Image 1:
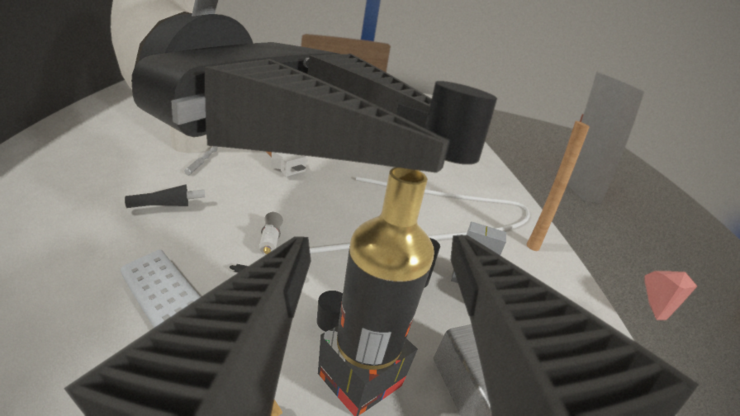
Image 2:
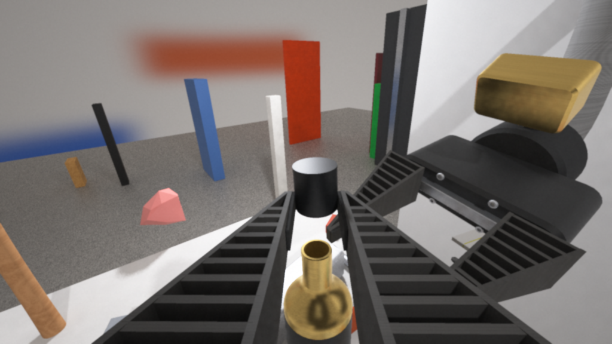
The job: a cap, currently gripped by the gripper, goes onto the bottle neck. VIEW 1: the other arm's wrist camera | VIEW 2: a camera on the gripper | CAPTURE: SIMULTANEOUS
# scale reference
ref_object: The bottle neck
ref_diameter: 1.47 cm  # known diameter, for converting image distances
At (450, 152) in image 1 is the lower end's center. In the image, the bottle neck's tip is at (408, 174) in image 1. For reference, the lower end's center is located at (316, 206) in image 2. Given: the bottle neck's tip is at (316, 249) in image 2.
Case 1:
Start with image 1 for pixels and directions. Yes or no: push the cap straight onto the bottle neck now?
No. Move the cap 12.6 mm to the left and 5.5 mm further from the camera. Then slide it straight on.
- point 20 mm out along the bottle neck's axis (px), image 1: (419, 124)
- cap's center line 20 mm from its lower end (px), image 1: (464, 96)
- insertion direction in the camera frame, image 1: [-0.14, 0.85, 0.51]
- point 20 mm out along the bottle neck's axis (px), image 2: (315, 212)
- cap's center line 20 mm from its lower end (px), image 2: (314, 169)
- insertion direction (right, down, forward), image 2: [0.03, 0.92, 0.39]
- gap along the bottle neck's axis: 14.5 mm
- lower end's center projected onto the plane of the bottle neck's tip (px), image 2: (317, 230)
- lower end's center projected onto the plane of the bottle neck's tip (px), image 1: (440, 189)
